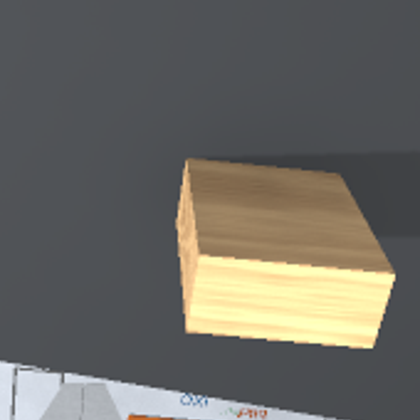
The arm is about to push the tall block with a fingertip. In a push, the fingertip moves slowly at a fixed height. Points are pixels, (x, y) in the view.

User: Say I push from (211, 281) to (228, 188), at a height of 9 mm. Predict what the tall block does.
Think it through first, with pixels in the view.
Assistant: In the view, it goes mostly up.
The center of mass is at (270, 244). Projected to the push's height, it's at (259, 208).
The push's line passes left of the center of mass.
Pushing up, left of the center of mass, turns it clockwise.
Answer: It slides, and turns clockwise by about 25° (seen from above).
